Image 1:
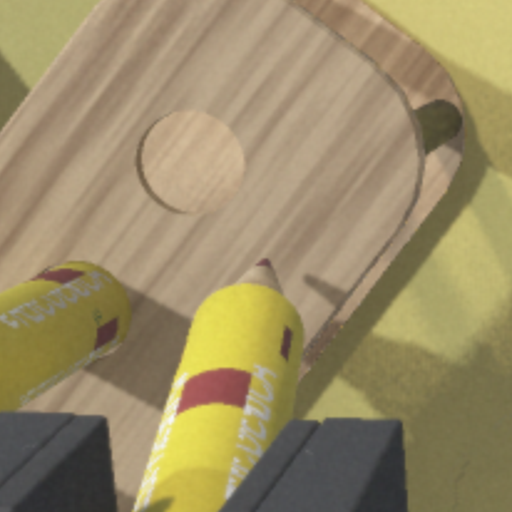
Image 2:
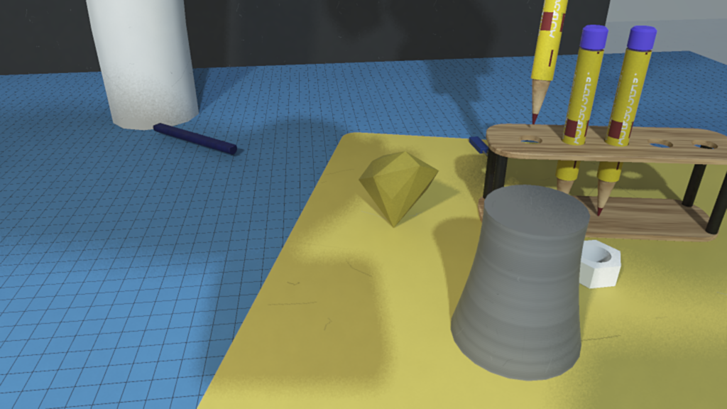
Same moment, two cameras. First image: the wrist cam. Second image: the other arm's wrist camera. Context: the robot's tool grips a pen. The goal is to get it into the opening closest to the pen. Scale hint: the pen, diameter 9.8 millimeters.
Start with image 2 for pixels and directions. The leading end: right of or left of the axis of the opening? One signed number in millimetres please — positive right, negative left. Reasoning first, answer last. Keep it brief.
Leading end at (533, 124), opening at (530, 139)
Gap along the axis ≈ 3.0 mm
Pushed straight in, it lands at (532, 130)
Its miss has a component of 0.3 px right
Scale that way ≈ 2.22 px/mm
Offset = 0.3 / 2.22 = 0.1 mm
Final answer: 0.1

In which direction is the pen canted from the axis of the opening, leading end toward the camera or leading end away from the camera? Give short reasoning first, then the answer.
If it were straight, the pen would be seen about 70° from end-on
It's seen about 82° from end-on
Its tail end leans 82 - 70 = 12° away from the camera, so its leading end points toward the camera
Final answer: Toward

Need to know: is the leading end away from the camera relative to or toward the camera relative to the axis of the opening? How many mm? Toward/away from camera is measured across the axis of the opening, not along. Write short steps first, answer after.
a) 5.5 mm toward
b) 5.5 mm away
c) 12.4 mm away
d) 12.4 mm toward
Image 2: leading end at (533, 124), opening at (530, 139)
Image 1: leading end at (265, 262), opening at (190, 163)
Let g be the gap along the axis, d the offset away from image 2's camera, and s the offset to the right in image 2
s ≈ 0.1 mm
In image 2 it looks 7.3 mm out along the axis: 0.93 g + 0.37 d = 7.3
In image 1 it looks 11.8 mm across the axis (down is positive): 0.95 d + 0.31 s = 11.8
Solving: g = 2.9 mm, d = 12.4 mm
Final answer: c

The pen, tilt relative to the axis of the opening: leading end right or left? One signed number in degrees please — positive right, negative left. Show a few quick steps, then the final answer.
Leading end at (533, 124)
50 mm back along its center line: (553, 13)
If it were straight, that would be at (550, 14)
The difference has a component of 2.8 px right
At about 2.39 px/mm, that's 2.8 / 2.39 = 1.2 mm
Its tail end leans asin(1.2 / 50) = 1° that way, so its leading end points left
Final answer: -1

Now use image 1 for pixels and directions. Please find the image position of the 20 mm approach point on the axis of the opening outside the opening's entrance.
(137, 183)

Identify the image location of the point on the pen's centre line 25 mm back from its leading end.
(244, 350)

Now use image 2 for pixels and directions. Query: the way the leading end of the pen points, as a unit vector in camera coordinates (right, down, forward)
[-0.08, 0.95, 0.31]

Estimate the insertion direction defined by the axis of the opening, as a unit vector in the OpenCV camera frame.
[0.01, 0.87, 0.49]

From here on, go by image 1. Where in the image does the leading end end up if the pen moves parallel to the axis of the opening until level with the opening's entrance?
(271, 258)
